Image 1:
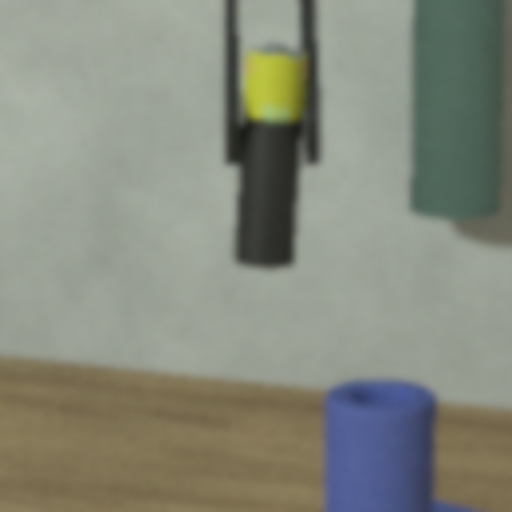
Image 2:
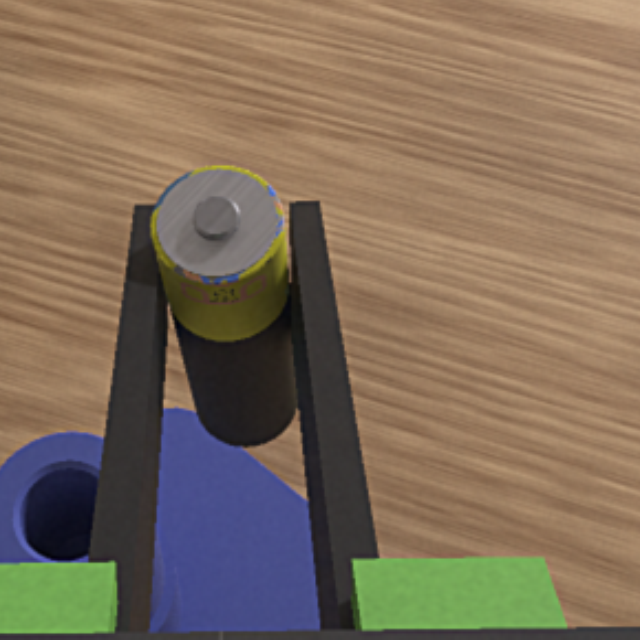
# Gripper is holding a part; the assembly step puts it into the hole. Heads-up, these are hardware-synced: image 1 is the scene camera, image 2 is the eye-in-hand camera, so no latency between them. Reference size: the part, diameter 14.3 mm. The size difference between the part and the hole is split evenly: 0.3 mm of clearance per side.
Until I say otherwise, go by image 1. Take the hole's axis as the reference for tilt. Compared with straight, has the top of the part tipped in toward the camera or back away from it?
It has tipped 2 degrees back away from the camera.
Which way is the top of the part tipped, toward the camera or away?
away
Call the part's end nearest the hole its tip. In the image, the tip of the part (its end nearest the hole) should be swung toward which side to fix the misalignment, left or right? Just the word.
right
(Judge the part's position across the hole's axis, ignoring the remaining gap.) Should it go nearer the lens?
No
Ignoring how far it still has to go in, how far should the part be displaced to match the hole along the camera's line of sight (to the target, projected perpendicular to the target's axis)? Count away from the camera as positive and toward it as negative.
+4.9 mm
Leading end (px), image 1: (263, 263)
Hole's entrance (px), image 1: (381, 394)
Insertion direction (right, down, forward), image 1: [-0.03, 0.97, 0.25]
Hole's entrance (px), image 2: (66, 512)
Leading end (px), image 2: (246, 397)
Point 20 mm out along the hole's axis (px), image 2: (49, 464)
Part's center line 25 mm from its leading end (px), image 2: (233, 320)
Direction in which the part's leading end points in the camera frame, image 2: [0.09, 0.55, 0.83]
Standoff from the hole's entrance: 33.4 mm
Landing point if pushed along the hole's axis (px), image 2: (248, 485)
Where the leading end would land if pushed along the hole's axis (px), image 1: (262, 399)
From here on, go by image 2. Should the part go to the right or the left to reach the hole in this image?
The left
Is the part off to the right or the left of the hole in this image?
The right
